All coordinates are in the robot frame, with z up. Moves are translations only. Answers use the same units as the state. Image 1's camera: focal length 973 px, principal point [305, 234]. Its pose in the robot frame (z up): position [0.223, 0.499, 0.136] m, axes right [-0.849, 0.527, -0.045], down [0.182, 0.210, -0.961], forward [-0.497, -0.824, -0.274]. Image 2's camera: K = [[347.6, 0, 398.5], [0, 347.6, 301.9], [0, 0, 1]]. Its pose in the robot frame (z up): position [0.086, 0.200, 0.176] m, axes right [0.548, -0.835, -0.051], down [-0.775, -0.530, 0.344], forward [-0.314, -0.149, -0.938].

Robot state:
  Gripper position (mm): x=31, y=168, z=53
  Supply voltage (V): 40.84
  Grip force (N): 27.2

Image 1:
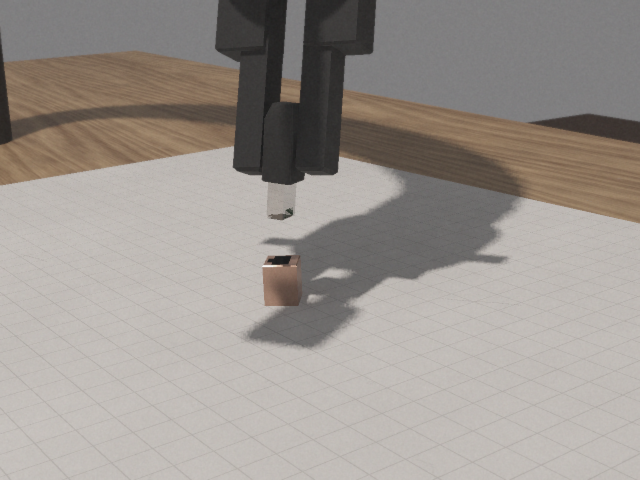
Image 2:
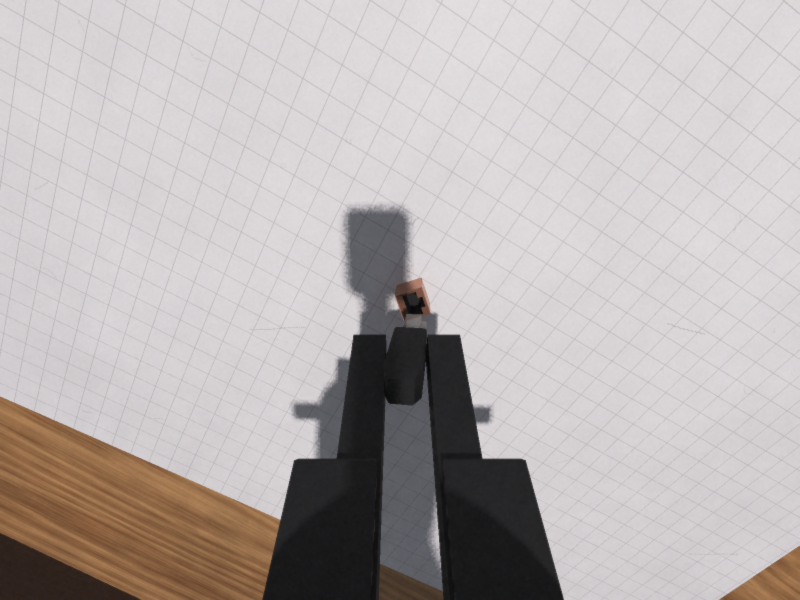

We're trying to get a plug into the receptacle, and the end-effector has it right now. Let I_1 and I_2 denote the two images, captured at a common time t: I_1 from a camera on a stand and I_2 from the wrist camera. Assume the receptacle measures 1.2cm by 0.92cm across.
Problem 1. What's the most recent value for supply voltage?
40.84 V
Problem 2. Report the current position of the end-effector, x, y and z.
x=31, y=168, z=53
